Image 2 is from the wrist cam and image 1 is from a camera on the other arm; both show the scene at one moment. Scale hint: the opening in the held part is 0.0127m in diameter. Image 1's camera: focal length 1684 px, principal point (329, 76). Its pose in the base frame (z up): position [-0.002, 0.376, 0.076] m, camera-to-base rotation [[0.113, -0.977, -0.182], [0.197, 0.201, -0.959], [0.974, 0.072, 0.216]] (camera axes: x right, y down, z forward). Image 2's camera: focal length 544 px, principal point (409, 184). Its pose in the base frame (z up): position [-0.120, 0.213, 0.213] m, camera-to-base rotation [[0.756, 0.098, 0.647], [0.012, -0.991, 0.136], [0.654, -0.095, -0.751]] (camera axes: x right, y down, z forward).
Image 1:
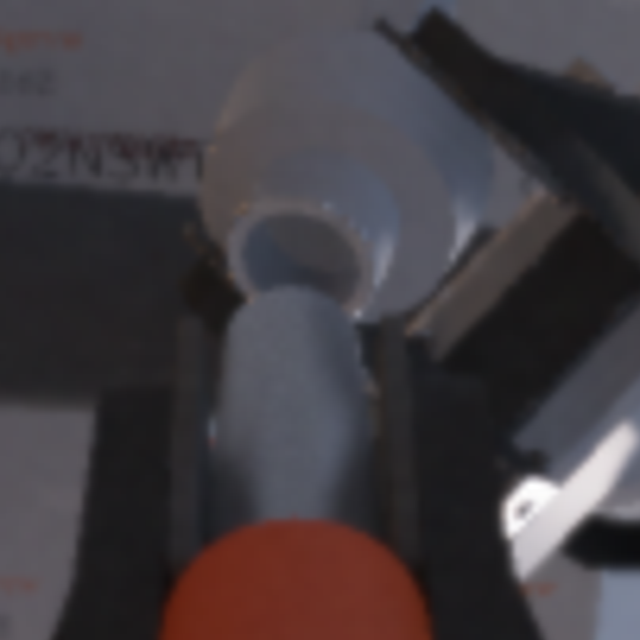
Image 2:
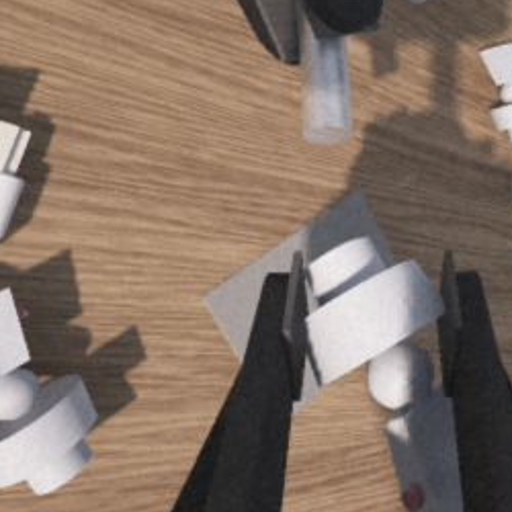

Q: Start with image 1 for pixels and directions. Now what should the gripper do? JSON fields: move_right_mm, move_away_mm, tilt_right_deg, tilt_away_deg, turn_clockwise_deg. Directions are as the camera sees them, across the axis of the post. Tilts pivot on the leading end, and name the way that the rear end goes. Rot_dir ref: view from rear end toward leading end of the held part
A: {"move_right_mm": -1.0, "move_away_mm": -1.1, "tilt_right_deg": -17, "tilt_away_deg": 18, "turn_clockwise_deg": 0}
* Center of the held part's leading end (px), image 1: (300, 265)
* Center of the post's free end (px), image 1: (291, 352)
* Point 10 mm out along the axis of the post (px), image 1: (291, 314)
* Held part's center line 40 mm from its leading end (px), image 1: (390, 83)
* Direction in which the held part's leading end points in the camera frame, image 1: [-0.26, 0.46, -0.85]
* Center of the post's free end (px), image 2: (328, 135)
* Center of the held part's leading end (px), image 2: (335, 254)
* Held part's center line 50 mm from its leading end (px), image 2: (453, 469)
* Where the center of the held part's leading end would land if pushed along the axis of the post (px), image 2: (327, 133)
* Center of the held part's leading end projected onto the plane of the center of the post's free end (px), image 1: (304, 363)
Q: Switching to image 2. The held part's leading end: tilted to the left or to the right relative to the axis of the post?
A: Left
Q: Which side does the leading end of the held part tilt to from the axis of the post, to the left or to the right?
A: Left
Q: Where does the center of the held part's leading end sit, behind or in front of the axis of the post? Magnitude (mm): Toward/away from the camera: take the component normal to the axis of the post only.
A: In front, 1.5 mm
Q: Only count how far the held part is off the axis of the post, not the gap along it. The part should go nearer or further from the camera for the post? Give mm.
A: Further, 1.5 mm.
